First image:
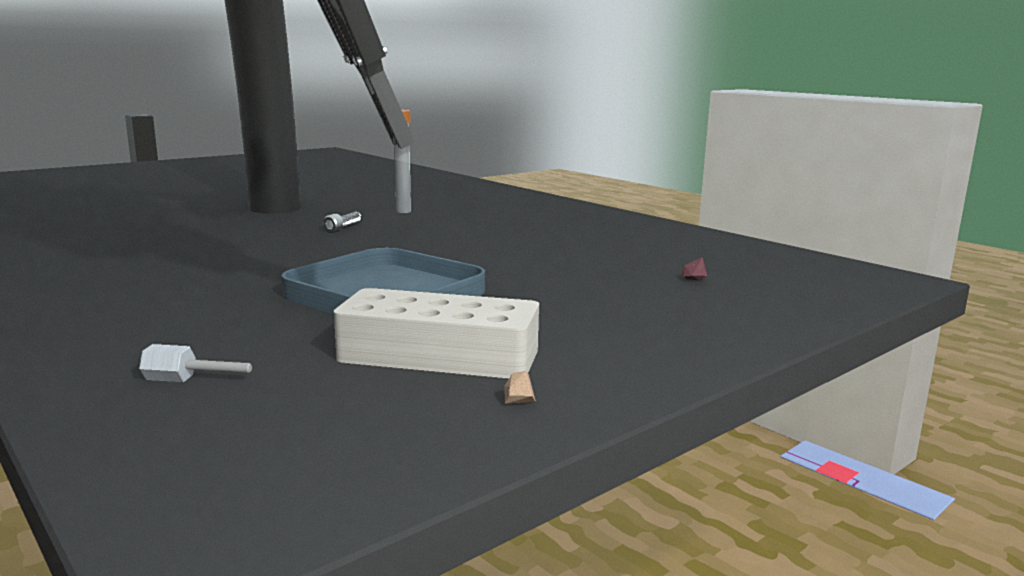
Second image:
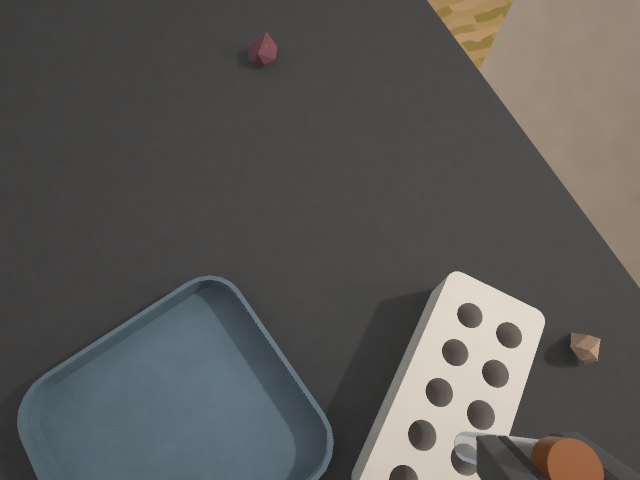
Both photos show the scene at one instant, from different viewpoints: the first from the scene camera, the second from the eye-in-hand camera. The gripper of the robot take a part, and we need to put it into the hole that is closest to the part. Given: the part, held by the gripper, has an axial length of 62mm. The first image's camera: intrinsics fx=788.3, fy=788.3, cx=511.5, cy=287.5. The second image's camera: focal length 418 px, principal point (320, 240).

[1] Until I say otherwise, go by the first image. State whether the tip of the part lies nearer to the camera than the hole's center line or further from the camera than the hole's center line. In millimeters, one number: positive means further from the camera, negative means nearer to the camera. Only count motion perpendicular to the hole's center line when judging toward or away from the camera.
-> -0.6
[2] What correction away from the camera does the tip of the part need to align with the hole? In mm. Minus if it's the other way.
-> 0.6
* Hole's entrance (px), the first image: (406, 299)
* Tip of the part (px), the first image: (403, 211)
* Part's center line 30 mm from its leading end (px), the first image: (402, 163)
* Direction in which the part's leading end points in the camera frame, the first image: [-0.02, 0.95, 0.30]
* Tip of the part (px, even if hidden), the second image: (466, 446)
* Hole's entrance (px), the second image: (422, 435)
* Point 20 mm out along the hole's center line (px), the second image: (434, 437)
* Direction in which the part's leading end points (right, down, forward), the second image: [-0.03, 0.38, 0.92]
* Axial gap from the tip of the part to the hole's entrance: 58.0 mm
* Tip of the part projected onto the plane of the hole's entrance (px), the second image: (423, 437)
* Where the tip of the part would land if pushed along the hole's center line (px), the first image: (405, 300)
